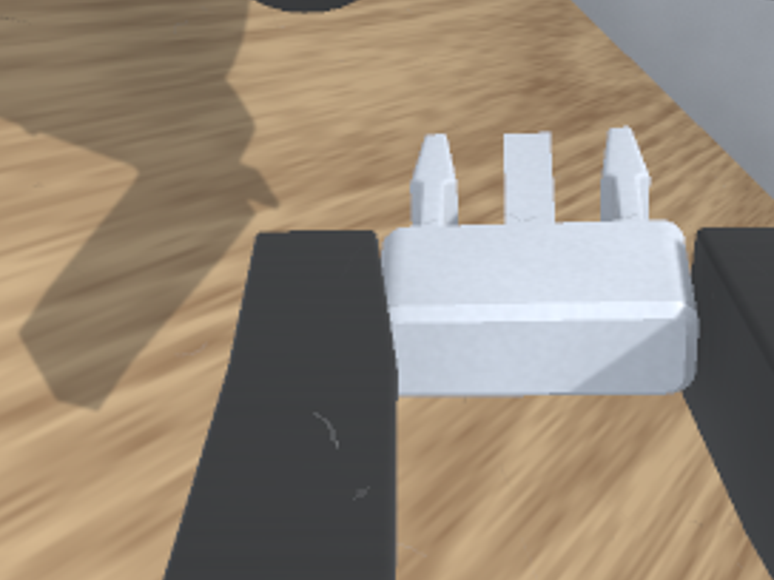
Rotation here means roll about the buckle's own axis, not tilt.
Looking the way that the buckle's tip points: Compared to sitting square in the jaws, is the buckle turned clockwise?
no
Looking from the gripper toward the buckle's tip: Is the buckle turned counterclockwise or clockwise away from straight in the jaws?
counterclockwise
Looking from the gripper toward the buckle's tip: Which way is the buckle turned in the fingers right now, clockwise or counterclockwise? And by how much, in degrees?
counterclockwise, 5 degrees
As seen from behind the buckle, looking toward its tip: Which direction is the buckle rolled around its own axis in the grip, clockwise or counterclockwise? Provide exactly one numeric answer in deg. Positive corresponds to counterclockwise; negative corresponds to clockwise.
5
